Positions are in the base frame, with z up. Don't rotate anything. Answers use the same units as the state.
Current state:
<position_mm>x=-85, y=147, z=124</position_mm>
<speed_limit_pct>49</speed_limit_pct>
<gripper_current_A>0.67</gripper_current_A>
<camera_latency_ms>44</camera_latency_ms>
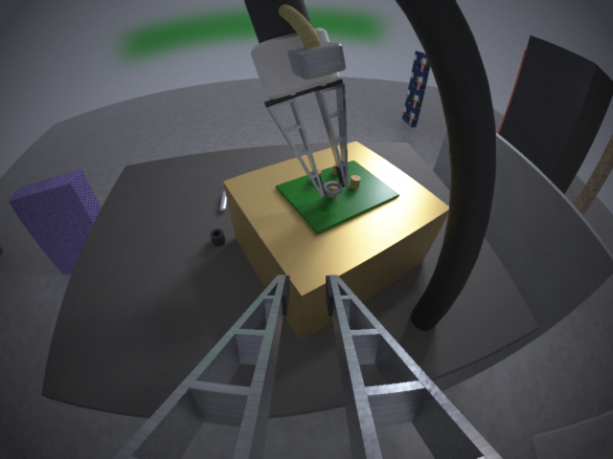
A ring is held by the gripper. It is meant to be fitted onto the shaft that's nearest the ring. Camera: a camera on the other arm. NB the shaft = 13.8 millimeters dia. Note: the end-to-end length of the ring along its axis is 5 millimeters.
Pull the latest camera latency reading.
44 ms
